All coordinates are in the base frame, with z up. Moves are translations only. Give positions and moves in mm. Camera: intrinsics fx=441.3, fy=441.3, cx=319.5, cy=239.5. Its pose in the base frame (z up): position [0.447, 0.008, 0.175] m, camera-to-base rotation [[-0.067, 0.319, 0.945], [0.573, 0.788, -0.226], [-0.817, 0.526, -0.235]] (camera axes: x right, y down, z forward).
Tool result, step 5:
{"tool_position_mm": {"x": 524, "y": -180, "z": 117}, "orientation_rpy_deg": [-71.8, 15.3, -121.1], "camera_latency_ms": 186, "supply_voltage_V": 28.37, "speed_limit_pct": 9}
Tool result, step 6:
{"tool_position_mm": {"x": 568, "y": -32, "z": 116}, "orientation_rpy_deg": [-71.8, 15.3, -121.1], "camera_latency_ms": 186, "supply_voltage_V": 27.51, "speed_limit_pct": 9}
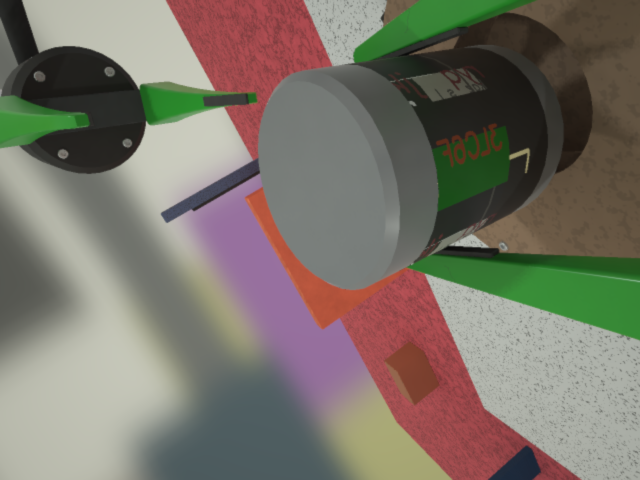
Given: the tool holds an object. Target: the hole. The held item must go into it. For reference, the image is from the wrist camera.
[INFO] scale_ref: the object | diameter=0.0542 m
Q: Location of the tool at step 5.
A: {"x": 524, "y": -180, "z": 117}
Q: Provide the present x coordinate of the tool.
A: 568 mm
